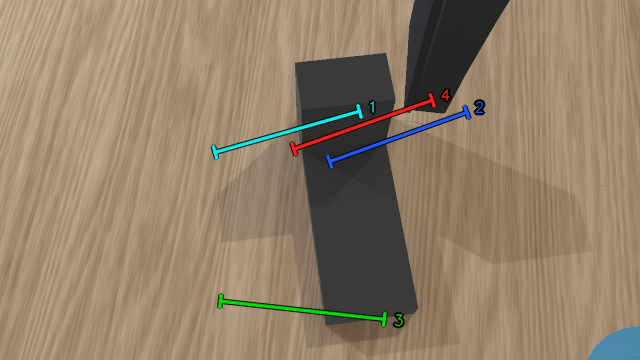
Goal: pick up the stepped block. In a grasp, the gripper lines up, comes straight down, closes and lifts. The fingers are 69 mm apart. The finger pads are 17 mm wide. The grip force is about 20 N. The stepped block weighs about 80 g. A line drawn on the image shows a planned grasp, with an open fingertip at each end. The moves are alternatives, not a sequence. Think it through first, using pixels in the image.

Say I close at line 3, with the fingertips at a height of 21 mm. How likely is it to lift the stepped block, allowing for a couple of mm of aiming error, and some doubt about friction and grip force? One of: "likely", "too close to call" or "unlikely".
Open fingertips: [220, 301] and [384, 319]
Way in: clear.
Between the pads: nothing. They close 9 mm short of it.
Answer: unlikely

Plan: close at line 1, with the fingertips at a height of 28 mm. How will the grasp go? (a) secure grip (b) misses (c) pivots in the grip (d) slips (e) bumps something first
Open fingertips: [215, 152] and [359, 111]
Way in: a finger hits the stepped block at [370, 99].
Answer: e
